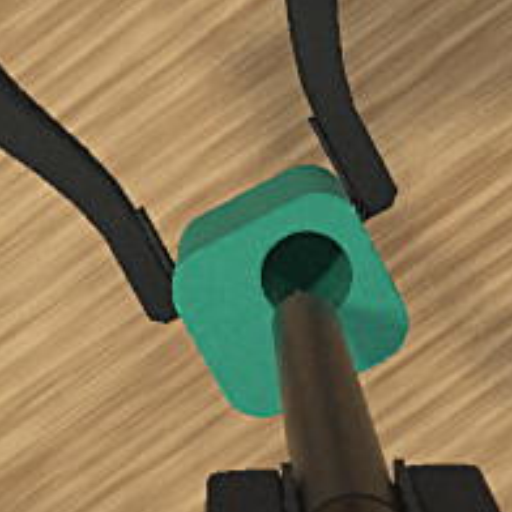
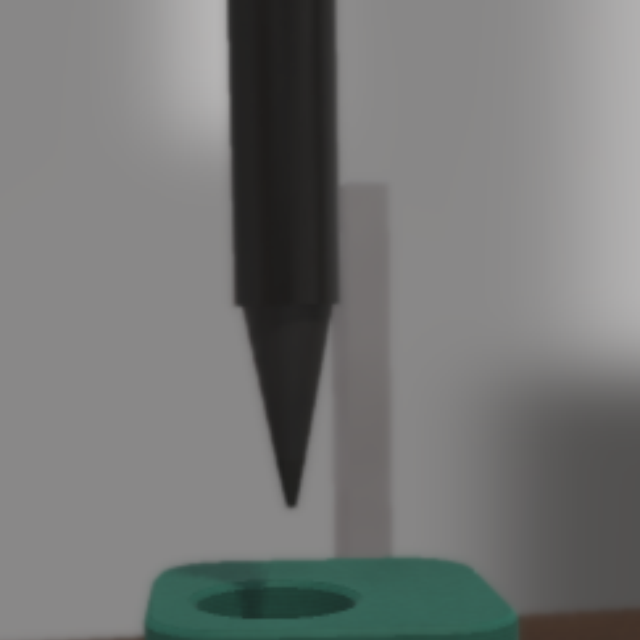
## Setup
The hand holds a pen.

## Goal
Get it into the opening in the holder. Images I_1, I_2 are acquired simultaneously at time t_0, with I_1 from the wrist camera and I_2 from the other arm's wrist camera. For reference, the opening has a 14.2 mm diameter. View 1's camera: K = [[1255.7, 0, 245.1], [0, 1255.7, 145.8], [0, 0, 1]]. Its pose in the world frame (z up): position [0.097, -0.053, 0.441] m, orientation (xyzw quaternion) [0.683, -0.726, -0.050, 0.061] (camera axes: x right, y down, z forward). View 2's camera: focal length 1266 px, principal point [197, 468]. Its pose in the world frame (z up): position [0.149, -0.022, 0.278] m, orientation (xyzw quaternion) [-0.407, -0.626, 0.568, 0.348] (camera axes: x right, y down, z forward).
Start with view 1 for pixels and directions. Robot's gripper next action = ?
It's lined up and straight, so guide it straight in.
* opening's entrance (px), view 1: [306, 277]
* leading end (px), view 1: [298, 291]
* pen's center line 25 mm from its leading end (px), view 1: [309, 342]
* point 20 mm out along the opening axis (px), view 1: [315, 313]
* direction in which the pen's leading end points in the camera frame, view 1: [-0.02, -0.15, 0.99]
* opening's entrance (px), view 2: [274, 598]
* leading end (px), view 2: [291, 507]
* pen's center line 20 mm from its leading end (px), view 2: [286, 274]
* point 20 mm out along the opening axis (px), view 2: [270, 371]
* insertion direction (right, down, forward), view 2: [0.03, 0.99, 0.12]
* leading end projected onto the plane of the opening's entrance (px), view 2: [293, 599]
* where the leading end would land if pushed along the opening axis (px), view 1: [295, 277]
